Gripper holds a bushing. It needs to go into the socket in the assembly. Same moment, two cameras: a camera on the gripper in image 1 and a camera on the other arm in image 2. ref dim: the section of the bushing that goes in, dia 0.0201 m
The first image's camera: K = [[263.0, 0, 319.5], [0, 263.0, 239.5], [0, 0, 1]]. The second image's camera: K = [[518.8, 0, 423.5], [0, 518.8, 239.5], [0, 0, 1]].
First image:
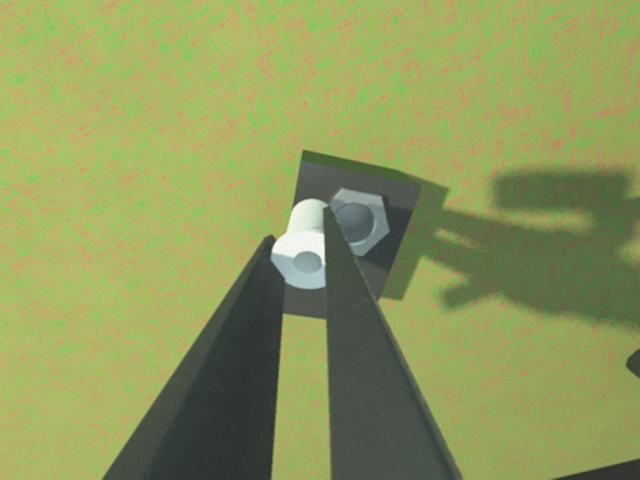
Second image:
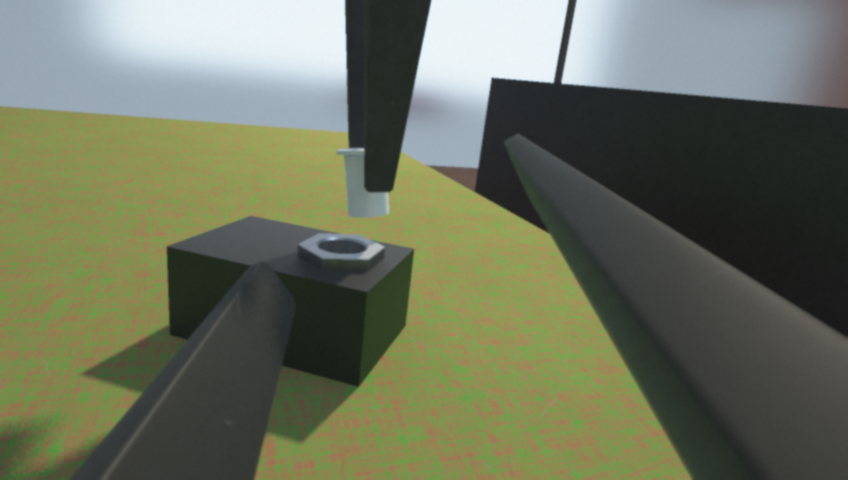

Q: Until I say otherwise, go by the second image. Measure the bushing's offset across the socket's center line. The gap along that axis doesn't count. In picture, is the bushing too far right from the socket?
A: Yes
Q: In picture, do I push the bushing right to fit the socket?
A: No
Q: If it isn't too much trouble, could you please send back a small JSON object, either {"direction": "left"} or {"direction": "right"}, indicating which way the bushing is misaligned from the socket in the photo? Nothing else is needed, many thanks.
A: {"direction": "right"}
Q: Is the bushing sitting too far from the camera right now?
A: Yes
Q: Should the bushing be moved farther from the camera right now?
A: No
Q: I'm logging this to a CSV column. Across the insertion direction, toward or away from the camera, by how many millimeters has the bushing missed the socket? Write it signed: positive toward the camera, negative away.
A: -19.3
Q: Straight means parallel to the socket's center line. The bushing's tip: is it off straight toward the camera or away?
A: Toward, by 6°.
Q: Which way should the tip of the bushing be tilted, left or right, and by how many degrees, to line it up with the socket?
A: Left, 8 degrees
